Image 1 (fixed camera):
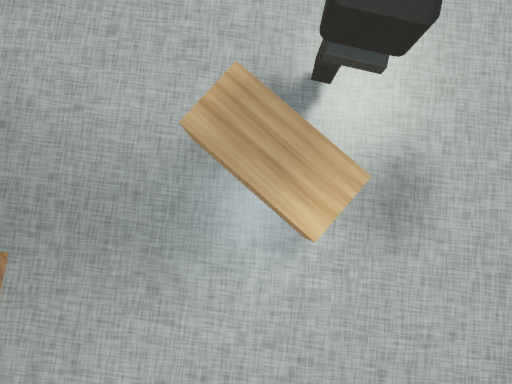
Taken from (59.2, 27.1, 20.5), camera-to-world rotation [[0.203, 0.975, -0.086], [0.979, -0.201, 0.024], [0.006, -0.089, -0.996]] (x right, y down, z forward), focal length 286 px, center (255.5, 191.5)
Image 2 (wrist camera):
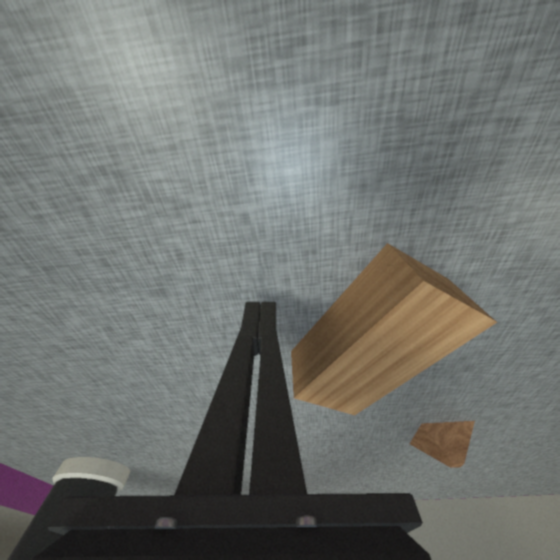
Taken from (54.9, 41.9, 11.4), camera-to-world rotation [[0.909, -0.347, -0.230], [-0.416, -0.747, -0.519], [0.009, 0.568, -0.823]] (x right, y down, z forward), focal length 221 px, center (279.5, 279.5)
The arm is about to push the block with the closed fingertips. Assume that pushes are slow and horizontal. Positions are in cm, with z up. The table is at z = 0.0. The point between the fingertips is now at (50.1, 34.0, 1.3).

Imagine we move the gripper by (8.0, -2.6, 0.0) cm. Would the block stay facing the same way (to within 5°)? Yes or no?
No

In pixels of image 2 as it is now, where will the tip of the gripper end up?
(402, 297)

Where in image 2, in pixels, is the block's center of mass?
(368, 340)

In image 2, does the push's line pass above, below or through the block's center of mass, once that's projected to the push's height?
Above it
